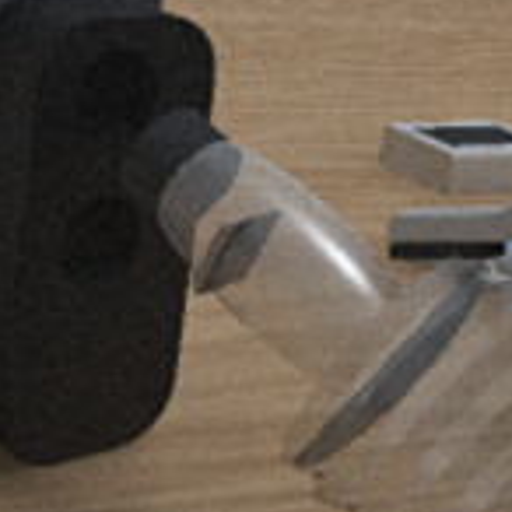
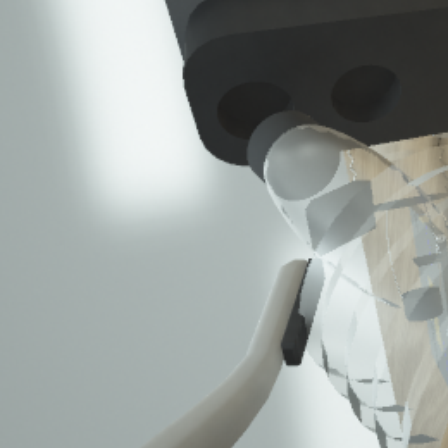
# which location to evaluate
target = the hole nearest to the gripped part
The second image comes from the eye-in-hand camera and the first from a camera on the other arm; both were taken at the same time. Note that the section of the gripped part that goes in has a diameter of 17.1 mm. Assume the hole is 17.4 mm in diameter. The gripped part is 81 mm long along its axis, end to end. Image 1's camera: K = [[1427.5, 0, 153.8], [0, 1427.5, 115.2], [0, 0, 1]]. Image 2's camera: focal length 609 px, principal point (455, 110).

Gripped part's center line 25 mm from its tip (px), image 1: (266, 247)
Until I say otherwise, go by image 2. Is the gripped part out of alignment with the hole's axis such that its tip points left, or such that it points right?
Left
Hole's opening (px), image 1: (117, 97)
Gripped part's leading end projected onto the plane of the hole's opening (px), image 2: (278, 109)
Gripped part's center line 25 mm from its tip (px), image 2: (340, 195)
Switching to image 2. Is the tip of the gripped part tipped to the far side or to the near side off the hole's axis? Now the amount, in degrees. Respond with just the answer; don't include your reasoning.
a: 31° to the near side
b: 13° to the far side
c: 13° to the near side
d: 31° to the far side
b
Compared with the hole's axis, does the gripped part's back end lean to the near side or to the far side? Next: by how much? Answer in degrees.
13° to the near side
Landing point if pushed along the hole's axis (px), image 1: (112, 126)
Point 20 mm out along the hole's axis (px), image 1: (193, 130)
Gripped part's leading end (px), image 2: (283, 145)
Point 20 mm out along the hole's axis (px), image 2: (261, 169)
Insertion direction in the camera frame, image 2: [-0.29, -0.61, 0.74]
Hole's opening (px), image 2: (256, 112)
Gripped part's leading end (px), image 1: (160, 147)
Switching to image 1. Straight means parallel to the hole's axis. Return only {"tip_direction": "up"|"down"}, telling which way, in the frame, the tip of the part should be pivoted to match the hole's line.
{"tip_direction": "down"}
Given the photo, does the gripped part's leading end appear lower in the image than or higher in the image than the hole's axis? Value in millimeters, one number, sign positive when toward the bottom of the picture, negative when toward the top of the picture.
+4.8
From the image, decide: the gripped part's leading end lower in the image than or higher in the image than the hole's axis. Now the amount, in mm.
4.8 mm lower
